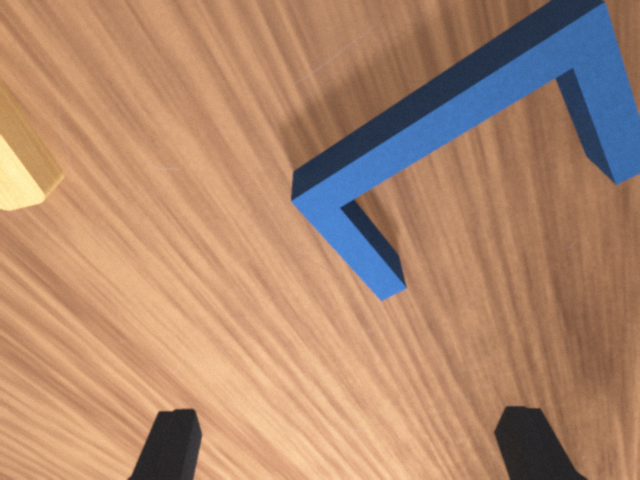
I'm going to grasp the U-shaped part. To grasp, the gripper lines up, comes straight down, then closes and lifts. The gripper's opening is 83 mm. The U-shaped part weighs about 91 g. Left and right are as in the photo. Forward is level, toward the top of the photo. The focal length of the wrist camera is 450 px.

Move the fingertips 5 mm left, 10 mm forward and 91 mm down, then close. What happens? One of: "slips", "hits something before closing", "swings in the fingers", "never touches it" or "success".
never touches it

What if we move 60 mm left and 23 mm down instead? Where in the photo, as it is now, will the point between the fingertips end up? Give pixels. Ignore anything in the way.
[153, 355]

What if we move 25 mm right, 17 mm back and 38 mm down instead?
[409, 348]
